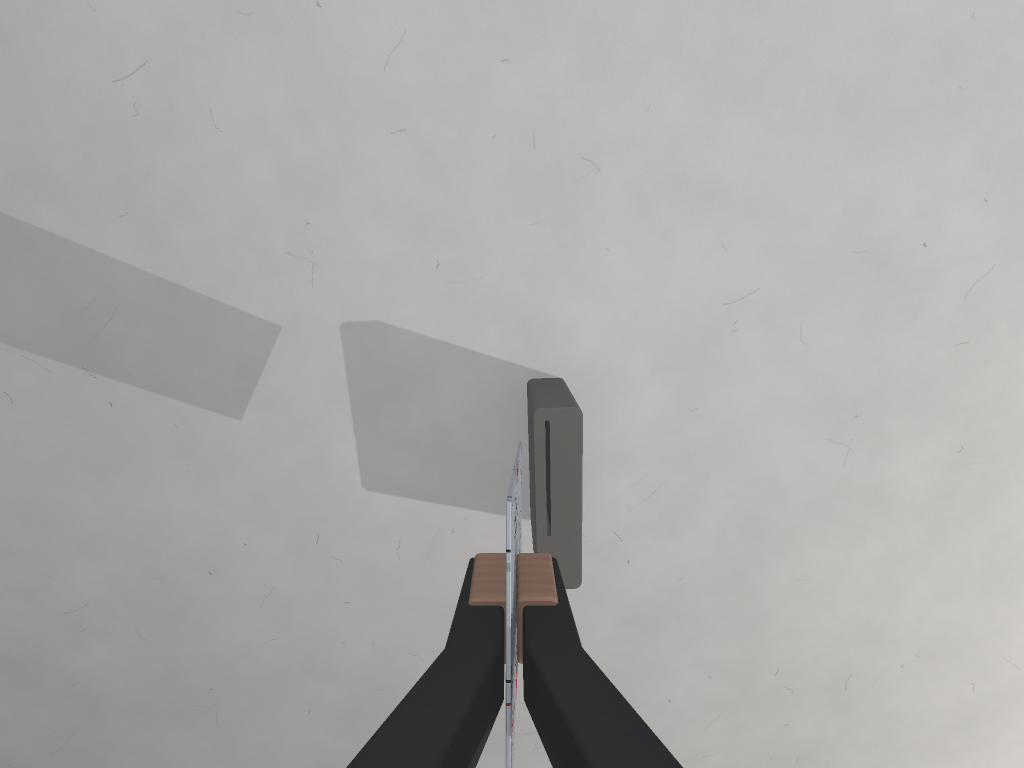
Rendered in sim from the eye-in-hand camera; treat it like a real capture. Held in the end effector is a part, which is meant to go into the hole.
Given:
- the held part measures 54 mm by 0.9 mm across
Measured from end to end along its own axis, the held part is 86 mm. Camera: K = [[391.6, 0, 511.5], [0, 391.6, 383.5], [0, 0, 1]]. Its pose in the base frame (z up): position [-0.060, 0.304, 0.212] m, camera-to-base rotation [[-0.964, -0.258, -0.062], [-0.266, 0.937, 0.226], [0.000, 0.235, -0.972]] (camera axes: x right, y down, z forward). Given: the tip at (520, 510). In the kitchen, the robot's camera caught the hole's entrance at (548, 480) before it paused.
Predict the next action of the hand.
Tilt the part's rear end 15° away from the camera, pivoting on its tip. Shift the part 13 mm right and 2 mm towards the camera. Then push it straight in.

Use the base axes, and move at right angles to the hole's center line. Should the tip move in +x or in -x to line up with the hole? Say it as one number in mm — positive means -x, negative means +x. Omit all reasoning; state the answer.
11

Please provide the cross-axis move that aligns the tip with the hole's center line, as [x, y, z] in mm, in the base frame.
[-11.2, -6.2, 0.0]

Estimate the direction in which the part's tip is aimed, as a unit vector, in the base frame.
[-0.11, 0.23, -0.97]

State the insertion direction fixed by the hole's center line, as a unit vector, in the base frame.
[0.00, 0.00, -1.00]

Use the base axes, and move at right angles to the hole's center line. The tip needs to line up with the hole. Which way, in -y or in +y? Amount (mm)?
6 mm -y
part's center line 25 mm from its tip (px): (518, 533)
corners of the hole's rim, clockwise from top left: (545, 421), (549, 421), (551, 535), (547, 535)
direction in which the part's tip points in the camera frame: [0.05, 0.02, 1.00]
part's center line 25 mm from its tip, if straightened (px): (522, 551)
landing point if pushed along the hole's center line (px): (519, 486)
